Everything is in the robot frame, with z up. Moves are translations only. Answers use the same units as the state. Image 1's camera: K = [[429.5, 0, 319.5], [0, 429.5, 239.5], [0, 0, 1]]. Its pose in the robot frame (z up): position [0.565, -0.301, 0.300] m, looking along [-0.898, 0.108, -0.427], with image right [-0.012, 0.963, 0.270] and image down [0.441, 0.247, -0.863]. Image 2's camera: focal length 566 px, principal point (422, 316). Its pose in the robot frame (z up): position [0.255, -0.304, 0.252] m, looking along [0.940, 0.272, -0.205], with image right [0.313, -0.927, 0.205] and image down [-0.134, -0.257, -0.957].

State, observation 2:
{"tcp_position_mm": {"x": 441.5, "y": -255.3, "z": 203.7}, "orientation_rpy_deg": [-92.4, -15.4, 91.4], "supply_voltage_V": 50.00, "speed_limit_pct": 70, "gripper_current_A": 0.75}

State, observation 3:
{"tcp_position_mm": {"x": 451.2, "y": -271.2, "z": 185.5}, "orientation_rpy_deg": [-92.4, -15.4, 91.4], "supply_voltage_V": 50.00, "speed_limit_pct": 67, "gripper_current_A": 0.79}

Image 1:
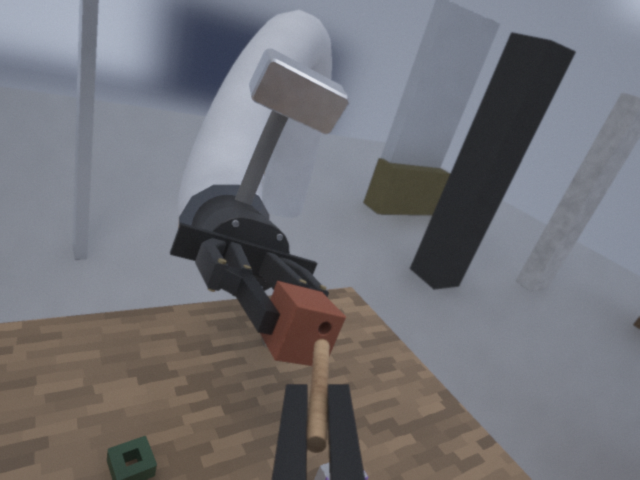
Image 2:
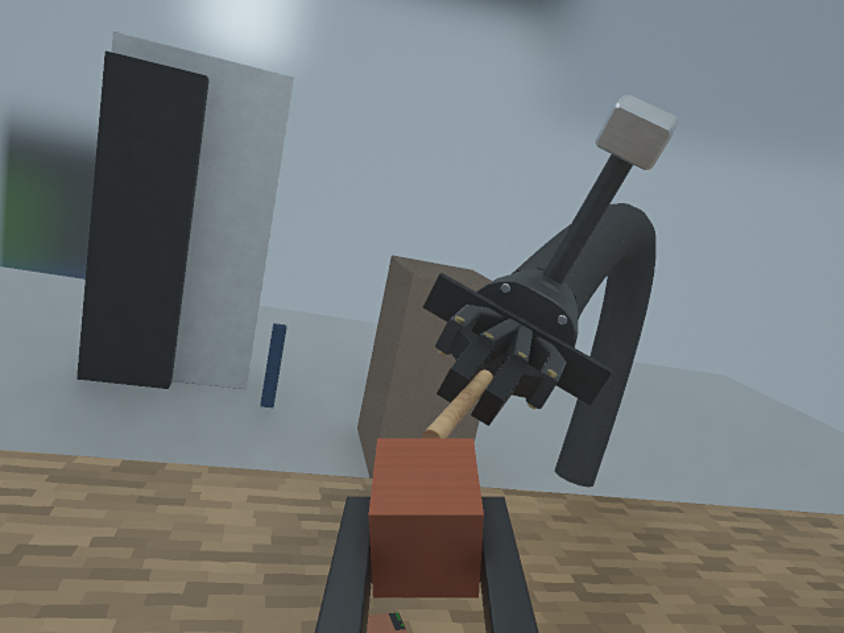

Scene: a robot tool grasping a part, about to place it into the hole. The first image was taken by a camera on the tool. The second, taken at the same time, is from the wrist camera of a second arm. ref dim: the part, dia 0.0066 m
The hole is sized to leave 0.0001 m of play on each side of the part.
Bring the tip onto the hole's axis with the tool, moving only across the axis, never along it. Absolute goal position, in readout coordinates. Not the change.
{"x": 448.3, "y": -264.7, "z": 186.9}
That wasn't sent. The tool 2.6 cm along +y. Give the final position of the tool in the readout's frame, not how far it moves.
{"x": 451.2, "y": -245.2, "z": 185.5}
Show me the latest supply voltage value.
50.00 V
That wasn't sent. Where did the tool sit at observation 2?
{"x": 441.5, "y": -255.3, "z": 203.7}
